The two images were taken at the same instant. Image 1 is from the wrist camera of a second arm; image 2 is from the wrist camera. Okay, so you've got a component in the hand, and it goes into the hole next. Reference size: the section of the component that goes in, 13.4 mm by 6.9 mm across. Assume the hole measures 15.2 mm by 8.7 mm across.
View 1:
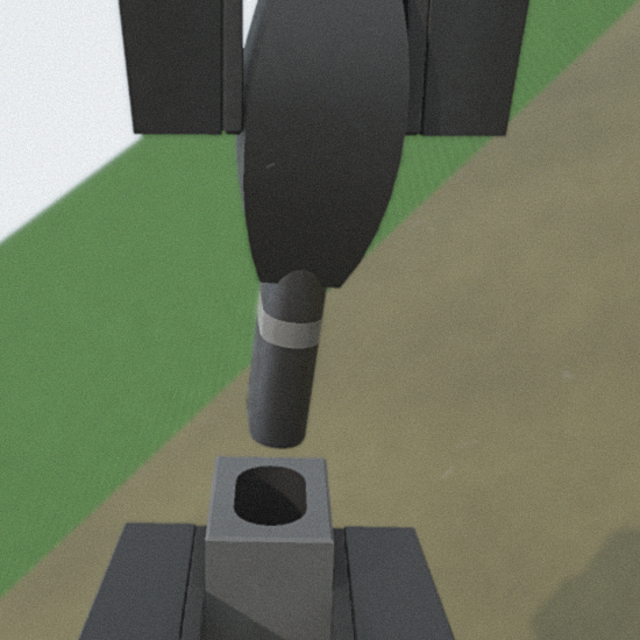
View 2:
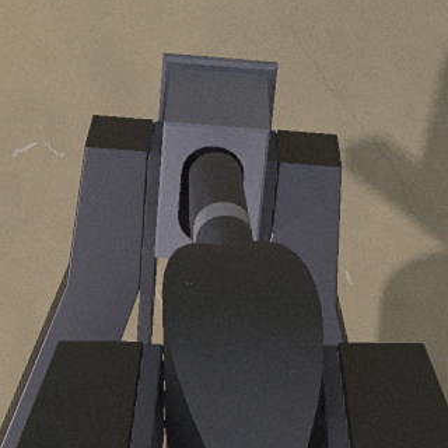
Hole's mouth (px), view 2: [210, 196]

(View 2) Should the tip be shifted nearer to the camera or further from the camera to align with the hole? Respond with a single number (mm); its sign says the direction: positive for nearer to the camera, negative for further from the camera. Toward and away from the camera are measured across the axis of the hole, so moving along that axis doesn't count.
-4

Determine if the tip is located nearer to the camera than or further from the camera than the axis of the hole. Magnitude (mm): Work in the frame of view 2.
4 mm nearer
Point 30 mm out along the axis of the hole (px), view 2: [204, 310]
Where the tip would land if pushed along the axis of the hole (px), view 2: [215, 170]
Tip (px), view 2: [214, 194]

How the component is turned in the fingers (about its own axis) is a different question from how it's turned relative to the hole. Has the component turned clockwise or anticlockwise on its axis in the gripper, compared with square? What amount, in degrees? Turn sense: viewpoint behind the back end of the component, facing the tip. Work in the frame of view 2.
0.2 degrees clockwise
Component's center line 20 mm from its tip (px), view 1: [294, 269]
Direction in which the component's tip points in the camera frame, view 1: [-0.12, 0.91, 0.41]
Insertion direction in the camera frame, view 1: [-0.02, 0.94, 0.35]

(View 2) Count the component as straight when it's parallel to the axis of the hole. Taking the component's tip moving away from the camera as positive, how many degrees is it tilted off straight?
-4.0°

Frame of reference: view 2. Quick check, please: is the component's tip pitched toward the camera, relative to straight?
Yes
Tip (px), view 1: [274, 422]

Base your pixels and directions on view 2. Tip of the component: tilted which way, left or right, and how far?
5.4° to the left
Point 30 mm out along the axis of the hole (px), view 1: [274, 254]
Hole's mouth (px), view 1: [270, 494]
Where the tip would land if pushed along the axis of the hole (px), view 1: [273, 478]
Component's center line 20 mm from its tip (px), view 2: [226, 281]

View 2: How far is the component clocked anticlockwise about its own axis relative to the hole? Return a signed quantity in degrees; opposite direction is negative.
4.8
